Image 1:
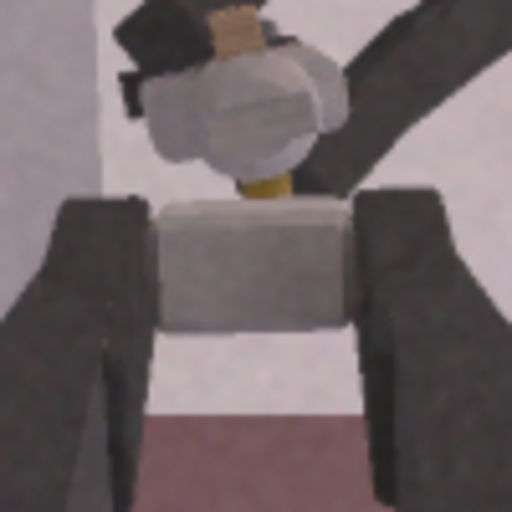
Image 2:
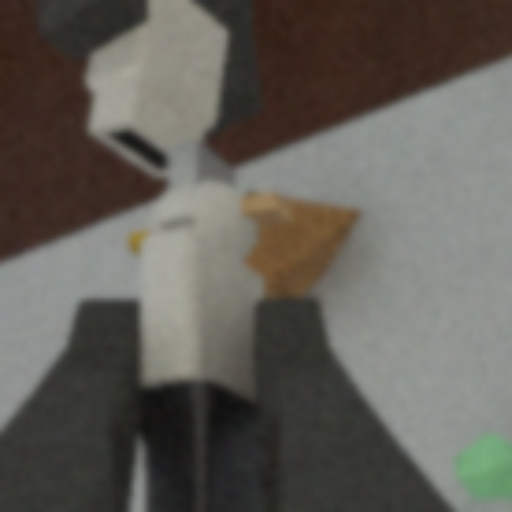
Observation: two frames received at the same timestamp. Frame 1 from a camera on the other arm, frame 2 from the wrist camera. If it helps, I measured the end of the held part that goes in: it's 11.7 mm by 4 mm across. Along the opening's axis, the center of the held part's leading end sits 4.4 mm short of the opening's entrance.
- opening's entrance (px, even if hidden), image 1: [254, 247]
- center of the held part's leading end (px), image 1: [261, 126]
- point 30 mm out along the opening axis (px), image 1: [257, 221]
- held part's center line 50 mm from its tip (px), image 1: [224, 79]
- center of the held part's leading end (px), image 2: [203, 158]
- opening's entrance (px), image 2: [144, 149]
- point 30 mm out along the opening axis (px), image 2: [113, 347]
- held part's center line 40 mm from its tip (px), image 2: [204, 446]
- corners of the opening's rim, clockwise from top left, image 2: [104, 133], [129, 127], [183, 165], [159, 171]
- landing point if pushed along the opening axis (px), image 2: [207, 129]
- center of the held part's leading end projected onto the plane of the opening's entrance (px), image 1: [260, 127]
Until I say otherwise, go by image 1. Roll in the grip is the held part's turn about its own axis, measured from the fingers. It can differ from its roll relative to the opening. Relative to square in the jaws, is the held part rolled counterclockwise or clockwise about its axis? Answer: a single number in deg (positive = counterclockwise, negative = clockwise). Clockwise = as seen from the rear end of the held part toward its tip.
27
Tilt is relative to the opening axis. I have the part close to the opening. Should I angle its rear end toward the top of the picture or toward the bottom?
Bottom
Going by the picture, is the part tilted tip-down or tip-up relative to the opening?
tip-down
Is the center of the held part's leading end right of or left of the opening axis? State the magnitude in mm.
right, 0.7 mm
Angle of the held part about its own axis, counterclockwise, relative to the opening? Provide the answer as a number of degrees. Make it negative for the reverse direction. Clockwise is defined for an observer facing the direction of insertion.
-10
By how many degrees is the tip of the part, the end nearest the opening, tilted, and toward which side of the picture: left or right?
6° to the right
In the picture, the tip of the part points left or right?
right
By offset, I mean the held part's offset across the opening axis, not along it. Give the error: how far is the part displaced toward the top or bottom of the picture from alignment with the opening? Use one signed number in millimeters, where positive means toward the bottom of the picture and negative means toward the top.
-12.0 mm
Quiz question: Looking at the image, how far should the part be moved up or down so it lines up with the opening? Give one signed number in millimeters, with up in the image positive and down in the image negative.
-12.0 mm
